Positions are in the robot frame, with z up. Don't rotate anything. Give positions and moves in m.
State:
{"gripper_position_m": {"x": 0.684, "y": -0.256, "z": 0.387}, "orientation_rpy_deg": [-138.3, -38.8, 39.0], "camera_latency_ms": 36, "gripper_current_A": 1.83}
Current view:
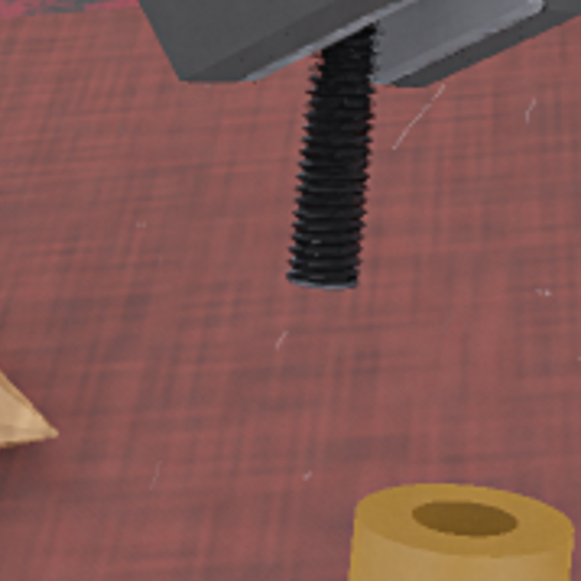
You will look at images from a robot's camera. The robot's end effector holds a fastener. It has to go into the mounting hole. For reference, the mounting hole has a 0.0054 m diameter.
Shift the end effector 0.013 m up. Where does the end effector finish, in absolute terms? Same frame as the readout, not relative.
{"x": 0.684, "y": -0.256, "z": 0.400}
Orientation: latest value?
[-138.3, -38.8, 39.0]
